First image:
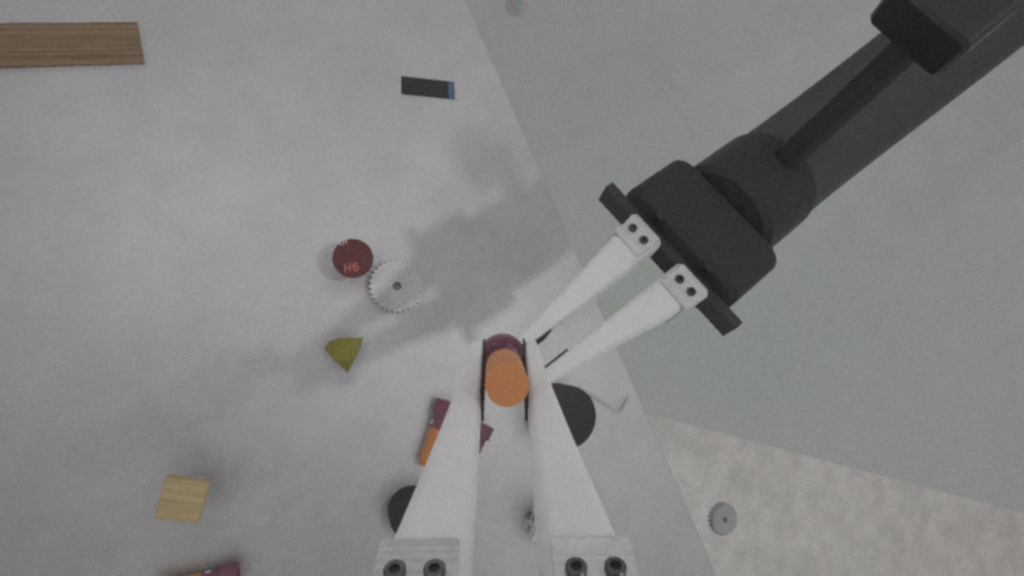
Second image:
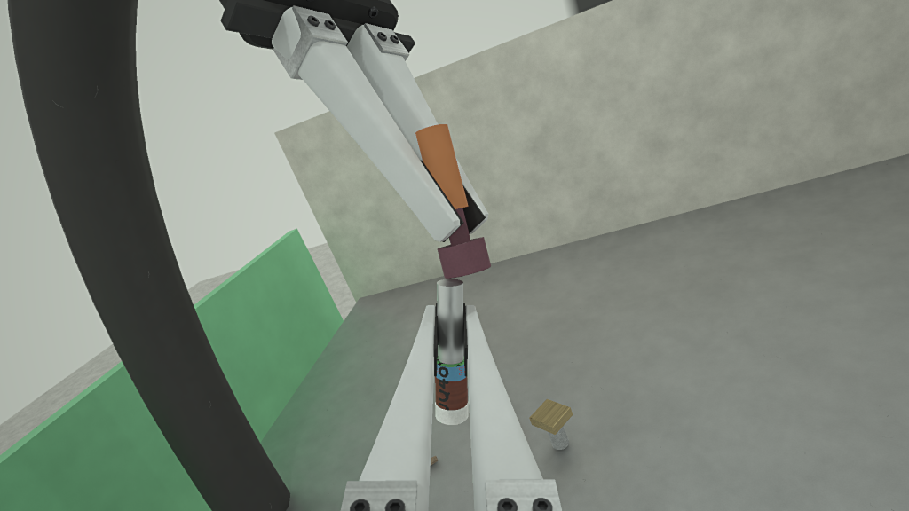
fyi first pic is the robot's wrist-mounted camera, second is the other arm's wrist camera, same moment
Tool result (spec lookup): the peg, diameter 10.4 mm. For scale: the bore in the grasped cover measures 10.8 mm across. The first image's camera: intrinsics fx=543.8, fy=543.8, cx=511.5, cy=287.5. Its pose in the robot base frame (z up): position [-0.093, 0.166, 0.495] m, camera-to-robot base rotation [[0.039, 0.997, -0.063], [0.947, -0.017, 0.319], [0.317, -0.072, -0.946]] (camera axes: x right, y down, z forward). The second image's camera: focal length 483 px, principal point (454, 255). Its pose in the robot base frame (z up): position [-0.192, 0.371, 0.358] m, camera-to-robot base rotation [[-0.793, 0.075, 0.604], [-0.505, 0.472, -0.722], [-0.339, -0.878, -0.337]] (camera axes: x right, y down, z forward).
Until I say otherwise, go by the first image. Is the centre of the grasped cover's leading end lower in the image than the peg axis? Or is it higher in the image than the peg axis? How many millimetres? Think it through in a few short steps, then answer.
Leading end at (502, 357), peg at (523, 364)
Gap along the axis ≈ 2.7 mm
Pushed straight on, it lands at (502, 358)
Its miss has a component of 6.1 px up in the image
Scale that way ≈ 2.46 px/mm
Offset = 6.1 / 2.46 = 2.5 mm
Answer: 2.5 mm higher
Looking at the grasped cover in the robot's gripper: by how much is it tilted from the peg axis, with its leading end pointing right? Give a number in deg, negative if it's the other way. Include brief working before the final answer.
Leading end at (502, 357)
50 mm back along its center line: (506, 380)
If it were straight, that would be at (501, 334)
The difference has a component of 4.7 px right
At about 3.21 px/mm, that's 4.7 / 3.21 = 1.5 mm
Its back end leans asin(1.5 / 50) = 2° that way, so its leading end points left
Answer: -2
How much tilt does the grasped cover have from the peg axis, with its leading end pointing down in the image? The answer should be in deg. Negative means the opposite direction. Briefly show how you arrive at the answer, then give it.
Leading end at (502, 357)
50 mm back along its center line: (506, 380)
If it were straight, that would be at (501, 334)
The difference has a component of 44.4 px down in the image
At about 3.2 px/mm, that's 44.4 / 3.2 = 13.9 mm
Its back end leans asin(13.9 / 50) = 16° that way, so its leading end points up in the image
Answer: -16
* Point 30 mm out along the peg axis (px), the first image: (526, 353)
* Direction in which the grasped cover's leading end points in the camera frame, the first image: [-0.04, -0.02, 1.00]
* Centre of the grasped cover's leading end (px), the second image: (467, 272)
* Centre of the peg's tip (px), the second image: (449, 282)
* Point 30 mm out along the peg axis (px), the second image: (448, 206)
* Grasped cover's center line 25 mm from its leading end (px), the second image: (452, 211)
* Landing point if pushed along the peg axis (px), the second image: (468, 278)
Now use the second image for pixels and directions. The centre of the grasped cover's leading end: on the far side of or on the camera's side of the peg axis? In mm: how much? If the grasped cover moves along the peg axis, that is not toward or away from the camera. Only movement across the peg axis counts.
5.2 mm to the far side
